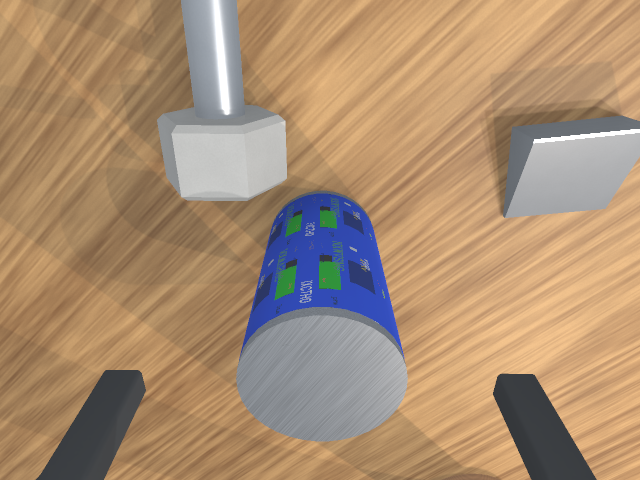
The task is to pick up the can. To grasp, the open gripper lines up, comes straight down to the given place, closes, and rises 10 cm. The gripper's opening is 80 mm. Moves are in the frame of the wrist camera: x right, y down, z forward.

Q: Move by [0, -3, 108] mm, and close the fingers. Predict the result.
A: It's held firmly, and lifts cleanly.

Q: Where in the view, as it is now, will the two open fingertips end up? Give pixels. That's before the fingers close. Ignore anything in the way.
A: [237, 299] and [402, 301]
